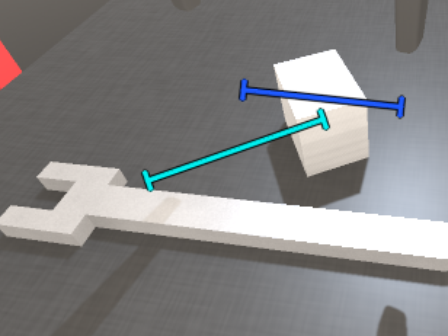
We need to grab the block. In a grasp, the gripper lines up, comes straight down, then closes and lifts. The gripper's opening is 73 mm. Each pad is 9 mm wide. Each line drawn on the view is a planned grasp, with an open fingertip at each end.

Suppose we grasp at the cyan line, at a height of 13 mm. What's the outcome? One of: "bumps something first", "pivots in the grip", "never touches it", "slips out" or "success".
bumps something first
